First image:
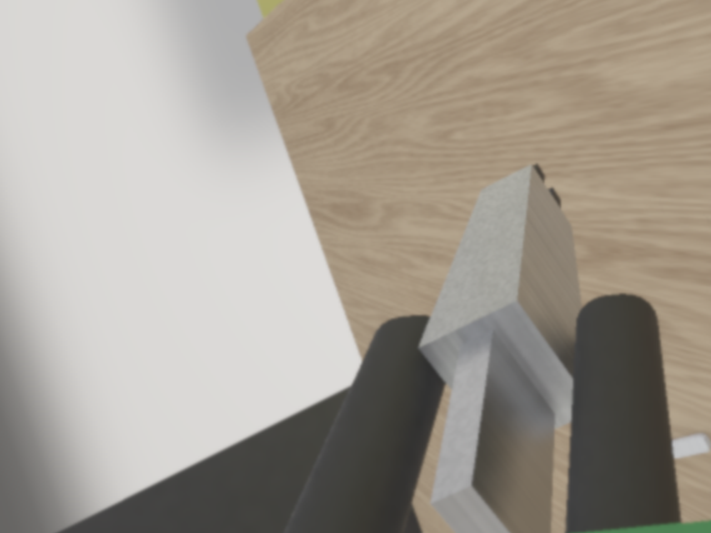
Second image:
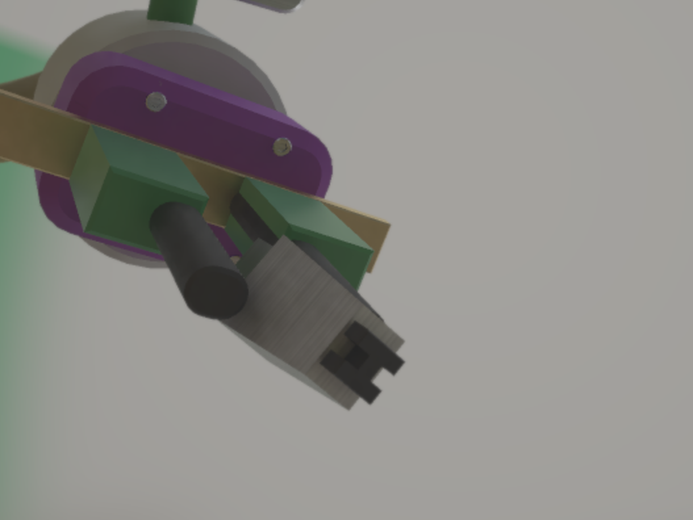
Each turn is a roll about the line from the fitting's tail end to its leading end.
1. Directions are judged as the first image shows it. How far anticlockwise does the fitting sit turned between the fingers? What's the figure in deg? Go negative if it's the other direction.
22
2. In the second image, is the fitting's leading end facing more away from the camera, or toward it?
toward
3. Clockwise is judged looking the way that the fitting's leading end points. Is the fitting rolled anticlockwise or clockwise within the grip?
anticlockwise
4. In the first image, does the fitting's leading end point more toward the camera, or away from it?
away
